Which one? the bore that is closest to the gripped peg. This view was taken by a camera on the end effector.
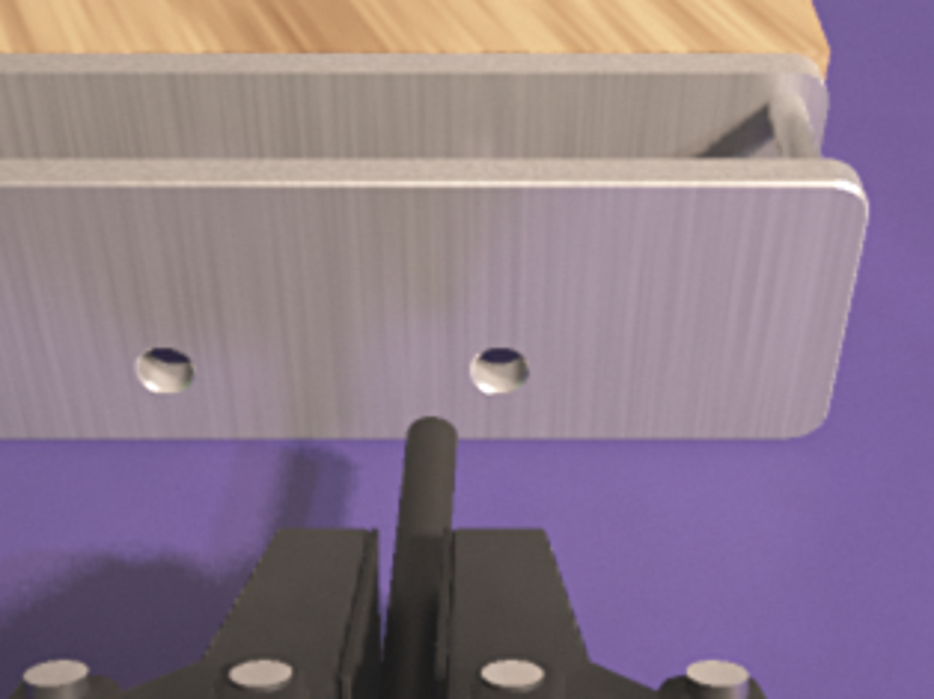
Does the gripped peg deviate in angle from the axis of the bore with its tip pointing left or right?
Right
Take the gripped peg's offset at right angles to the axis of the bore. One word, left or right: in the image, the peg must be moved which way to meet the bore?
right
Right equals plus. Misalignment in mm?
-8.3 mm
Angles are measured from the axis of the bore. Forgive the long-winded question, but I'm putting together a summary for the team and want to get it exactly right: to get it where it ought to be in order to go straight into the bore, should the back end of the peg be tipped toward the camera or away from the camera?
Away
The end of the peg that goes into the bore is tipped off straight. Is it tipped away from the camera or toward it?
away
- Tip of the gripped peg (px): x=432, y=436
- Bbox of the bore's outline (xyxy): [473, 349, 526, 390]
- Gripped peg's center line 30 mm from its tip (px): x=415, y=627
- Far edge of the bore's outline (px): x=499, y=390
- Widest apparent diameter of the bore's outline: 54 px
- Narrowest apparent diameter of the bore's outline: 41 px
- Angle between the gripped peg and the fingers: 27°
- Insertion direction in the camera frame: [0.00, -0.64, 0.77]
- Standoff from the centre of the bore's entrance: 13.3 mm
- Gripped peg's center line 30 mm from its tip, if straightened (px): x=426, y=634
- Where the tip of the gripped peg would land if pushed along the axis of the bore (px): x=434, y=363
